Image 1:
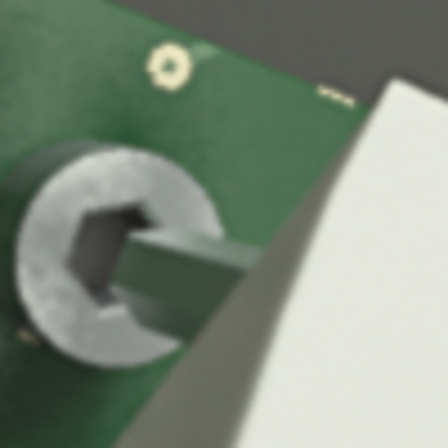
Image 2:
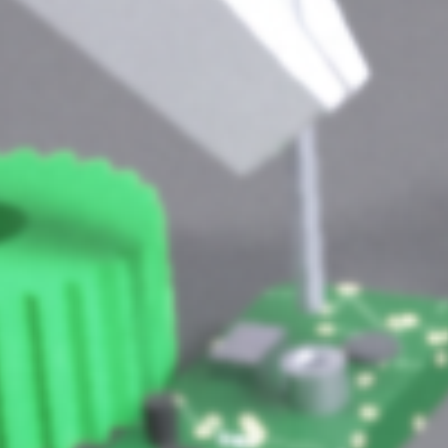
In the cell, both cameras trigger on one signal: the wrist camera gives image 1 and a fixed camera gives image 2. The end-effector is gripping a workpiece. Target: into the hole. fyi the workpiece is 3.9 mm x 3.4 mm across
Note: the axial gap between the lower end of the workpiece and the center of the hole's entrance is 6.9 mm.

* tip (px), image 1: (158, 276)
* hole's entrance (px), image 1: (121, 258)
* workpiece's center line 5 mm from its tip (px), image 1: (198, 289)
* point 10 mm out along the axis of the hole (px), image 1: (203, 284)
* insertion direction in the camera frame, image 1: [-0.31, -0.16, 0.94]
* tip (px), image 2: (309, 308)
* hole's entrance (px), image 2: (313, 360)
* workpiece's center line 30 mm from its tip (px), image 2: (296, 81)
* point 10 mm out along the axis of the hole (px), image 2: (308, 288)
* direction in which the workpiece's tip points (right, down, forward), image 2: [0.05, 0.87, 0.50]
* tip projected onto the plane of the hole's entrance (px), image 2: (313, 358)
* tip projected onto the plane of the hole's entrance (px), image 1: (103, 258)
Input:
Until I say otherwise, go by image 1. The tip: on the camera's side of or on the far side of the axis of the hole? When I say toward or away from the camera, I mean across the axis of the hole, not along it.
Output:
camera's side
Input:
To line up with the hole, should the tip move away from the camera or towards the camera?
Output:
away
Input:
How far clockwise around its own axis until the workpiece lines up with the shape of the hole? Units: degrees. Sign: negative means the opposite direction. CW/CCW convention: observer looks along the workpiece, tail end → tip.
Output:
-2.1
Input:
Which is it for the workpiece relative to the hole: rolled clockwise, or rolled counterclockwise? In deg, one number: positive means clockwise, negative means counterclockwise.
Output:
2.1
